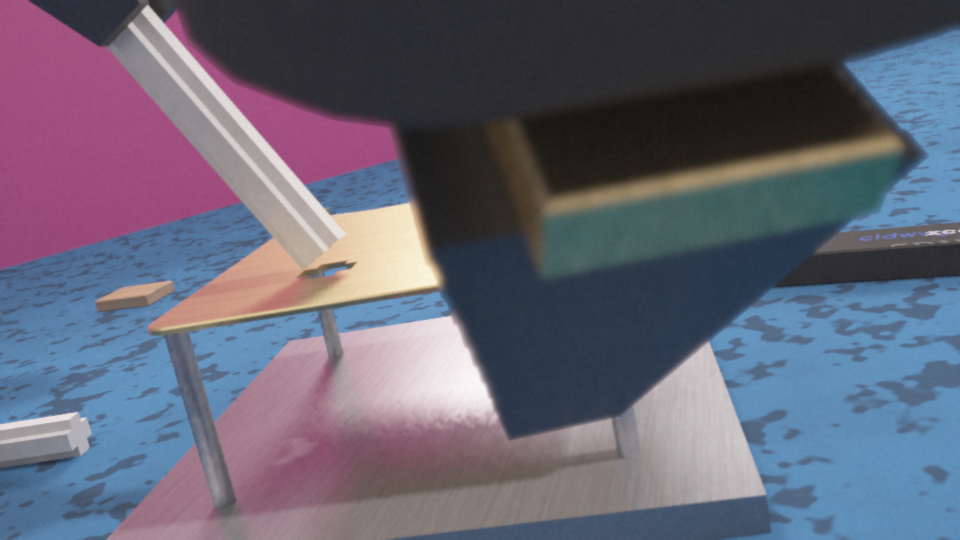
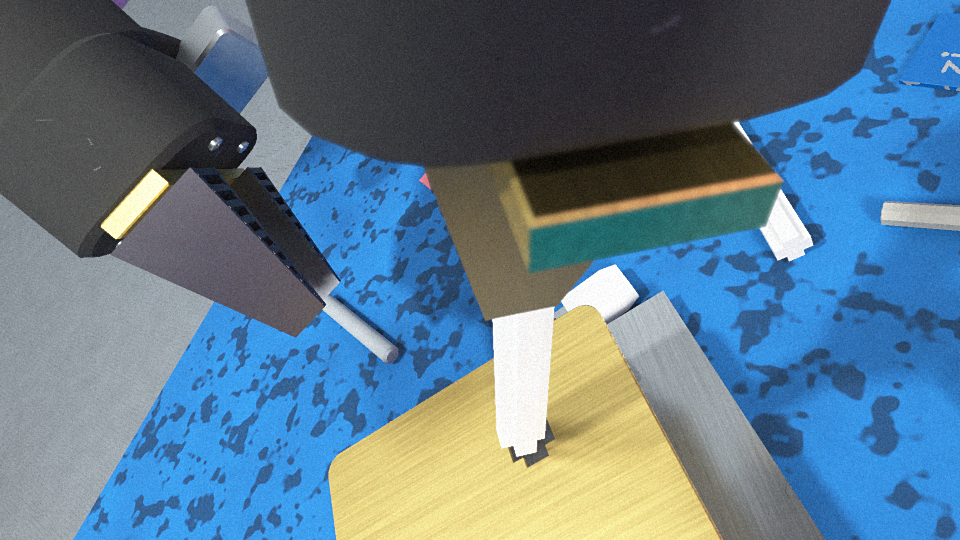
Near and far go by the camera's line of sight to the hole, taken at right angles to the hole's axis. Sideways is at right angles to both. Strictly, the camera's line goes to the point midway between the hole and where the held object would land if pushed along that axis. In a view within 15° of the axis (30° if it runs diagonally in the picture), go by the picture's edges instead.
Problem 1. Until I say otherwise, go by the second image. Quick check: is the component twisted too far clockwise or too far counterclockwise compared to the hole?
clockwise
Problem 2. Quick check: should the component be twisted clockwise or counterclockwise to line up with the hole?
counterclockwise
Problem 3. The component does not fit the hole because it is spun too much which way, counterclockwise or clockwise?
clockwise
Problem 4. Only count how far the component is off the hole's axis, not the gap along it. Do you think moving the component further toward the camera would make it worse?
No
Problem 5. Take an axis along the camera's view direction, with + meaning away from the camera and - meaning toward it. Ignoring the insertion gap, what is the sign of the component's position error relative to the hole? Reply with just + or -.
+
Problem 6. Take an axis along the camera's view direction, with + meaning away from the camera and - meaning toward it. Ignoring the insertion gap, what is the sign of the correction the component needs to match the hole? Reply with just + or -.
-
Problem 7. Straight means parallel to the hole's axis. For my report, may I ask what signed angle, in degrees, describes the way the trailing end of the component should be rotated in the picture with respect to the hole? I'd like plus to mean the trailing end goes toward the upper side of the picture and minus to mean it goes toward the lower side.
-24°
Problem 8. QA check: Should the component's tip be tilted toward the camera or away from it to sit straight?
The tip should be tilted 18° toward the camera.
